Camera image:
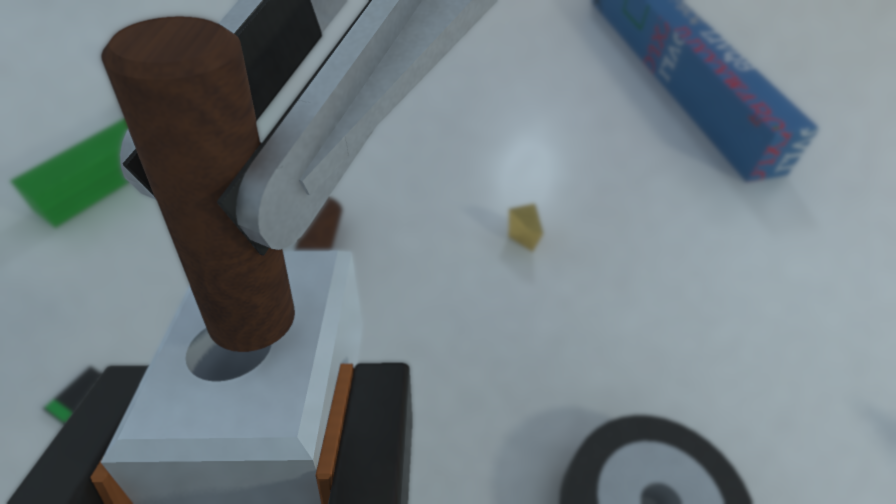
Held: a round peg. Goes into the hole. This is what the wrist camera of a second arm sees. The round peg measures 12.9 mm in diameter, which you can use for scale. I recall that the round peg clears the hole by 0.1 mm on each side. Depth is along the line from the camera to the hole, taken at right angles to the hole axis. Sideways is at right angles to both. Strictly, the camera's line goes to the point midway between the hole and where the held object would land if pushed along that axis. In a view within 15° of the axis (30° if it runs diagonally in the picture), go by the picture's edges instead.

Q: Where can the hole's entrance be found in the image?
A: (229, 347)
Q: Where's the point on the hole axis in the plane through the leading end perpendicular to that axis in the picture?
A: (221, 327)
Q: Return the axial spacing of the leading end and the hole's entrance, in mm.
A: 4.6
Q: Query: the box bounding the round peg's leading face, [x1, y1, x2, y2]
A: [216, 295, 288, 350]
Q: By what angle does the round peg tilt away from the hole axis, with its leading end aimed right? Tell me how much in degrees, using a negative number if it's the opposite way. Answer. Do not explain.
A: -1
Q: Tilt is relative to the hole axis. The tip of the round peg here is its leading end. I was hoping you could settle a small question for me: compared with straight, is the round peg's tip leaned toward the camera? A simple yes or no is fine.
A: No
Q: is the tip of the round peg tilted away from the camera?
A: yes
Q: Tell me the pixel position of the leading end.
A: (253, 321)
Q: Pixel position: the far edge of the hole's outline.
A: (220, 320)
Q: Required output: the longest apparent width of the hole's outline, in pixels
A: 90
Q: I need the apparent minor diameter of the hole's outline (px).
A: 59
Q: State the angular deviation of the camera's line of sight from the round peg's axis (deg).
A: 41
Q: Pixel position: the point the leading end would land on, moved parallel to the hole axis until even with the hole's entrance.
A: (259, 341)
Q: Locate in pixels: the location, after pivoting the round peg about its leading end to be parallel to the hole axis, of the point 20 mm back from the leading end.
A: (217, 217)
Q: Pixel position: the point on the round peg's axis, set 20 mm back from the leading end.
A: (224, 224)
